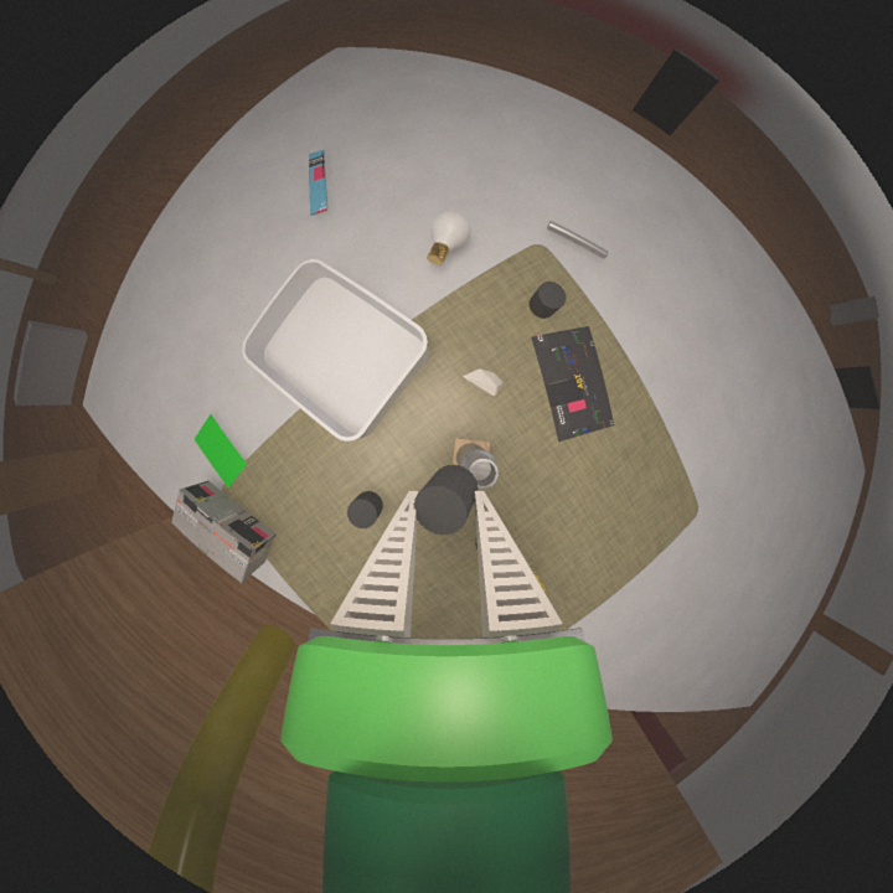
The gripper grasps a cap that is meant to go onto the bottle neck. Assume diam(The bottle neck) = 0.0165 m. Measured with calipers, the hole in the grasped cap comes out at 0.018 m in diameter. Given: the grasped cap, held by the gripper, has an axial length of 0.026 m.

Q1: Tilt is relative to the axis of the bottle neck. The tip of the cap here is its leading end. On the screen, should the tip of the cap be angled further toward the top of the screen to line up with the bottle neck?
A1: No
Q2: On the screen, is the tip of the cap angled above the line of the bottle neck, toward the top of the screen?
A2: Yes
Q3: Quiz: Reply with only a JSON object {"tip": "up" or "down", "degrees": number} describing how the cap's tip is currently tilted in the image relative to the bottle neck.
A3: {"tip": "up", "degrees": 11}
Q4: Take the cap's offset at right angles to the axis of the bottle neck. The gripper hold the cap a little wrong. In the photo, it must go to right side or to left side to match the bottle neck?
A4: Right side
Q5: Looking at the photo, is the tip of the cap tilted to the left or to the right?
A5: To the right.
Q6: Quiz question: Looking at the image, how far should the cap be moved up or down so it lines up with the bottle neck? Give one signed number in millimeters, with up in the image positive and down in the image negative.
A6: +3 mm
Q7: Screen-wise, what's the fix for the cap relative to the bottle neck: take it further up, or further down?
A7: Take it further up on the screen.
